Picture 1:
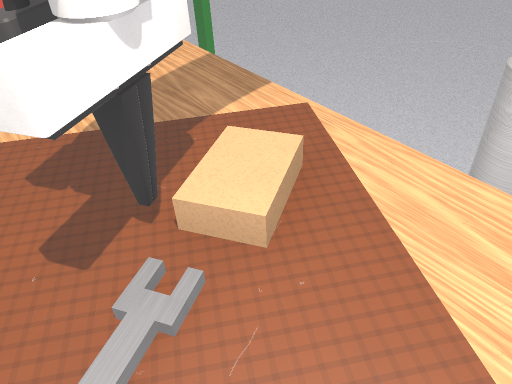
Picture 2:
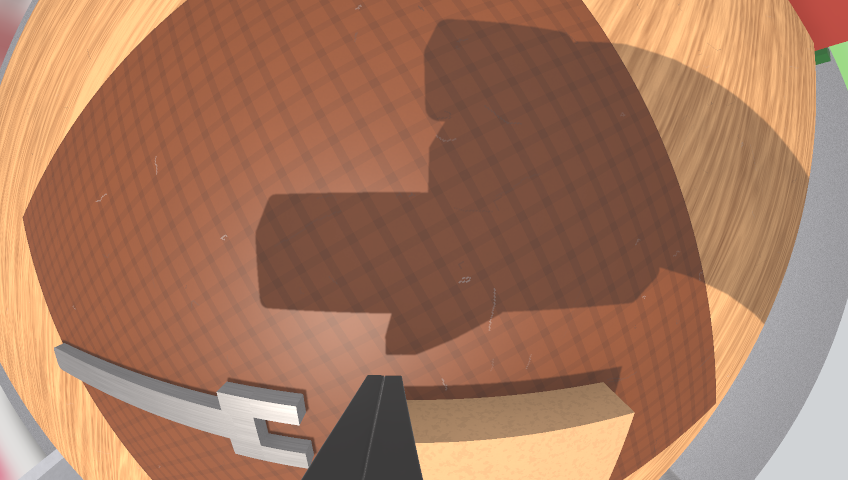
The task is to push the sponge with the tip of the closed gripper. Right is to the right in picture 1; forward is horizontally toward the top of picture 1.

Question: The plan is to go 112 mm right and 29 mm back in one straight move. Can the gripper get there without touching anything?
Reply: No
